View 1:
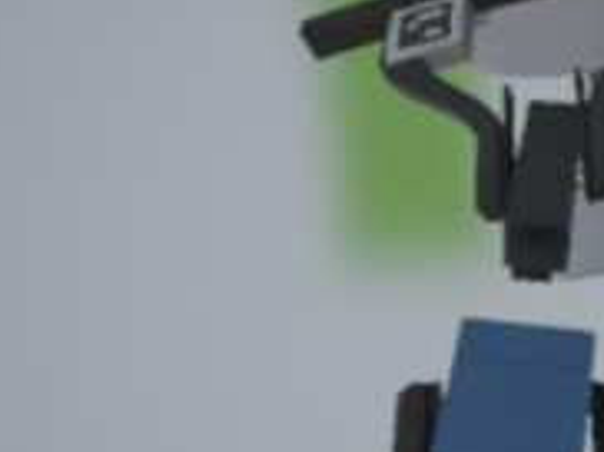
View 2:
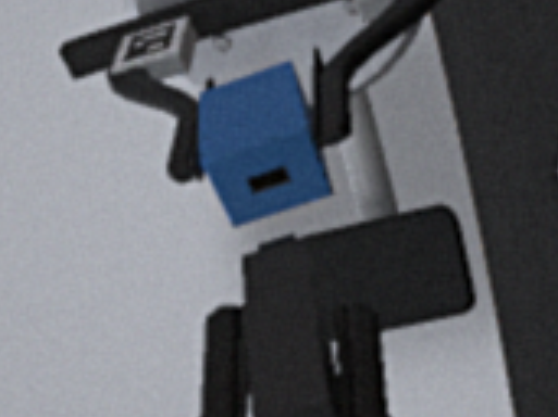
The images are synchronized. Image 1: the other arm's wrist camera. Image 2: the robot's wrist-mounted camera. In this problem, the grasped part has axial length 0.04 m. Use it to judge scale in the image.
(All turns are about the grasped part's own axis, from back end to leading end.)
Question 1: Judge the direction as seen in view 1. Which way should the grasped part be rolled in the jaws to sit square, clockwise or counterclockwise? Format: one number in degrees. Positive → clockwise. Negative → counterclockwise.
-18.3

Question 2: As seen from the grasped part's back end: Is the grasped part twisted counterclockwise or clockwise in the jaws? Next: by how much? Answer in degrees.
counterclockwise, 18.3°
